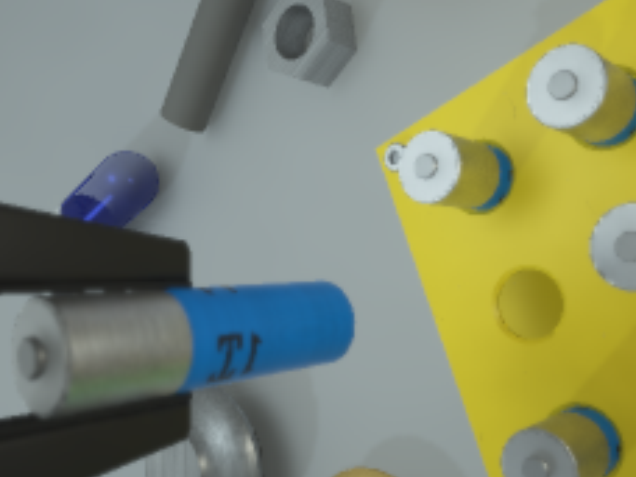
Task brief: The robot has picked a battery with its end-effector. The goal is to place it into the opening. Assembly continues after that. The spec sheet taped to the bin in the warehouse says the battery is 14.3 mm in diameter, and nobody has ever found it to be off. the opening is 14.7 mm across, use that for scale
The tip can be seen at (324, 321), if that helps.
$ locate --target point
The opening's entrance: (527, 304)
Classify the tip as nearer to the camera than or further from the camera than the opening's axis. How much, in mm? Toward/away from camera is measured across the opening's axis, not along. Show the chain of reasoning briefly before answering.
Tip at (324, 321), opening at (527, 304)
Gap along the axis ≈ 44.2 mm
Pushed straight in, it lands at (454, 307)
Its miss has a component of 72.9 px further from the camera
Scale that way ≈ 4.15 px/mm
Offset = 72.9 / 4.15 = 17.6 mm
Final answer: Further, 17.6 mm
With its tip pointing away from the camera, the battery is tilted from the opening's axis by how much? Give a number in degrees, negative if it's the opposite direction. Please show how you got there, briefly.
If it were straight, the battery would be seen about 42° from end-on
It's seen about 42° from end-on
Its tail end leans 42 - 42 = 0°
Final answer: 0
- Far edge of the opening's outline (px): (496, 307)
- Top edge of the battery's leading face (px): (319, 281)
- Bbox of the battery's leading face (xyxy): [294, 280, 356, 362]
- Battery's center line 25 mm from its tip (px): (209, 336)
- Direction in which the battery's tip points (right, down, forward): [0.62, -0.02, 0.79]
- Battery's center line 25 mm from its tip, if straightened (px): (209, 334)
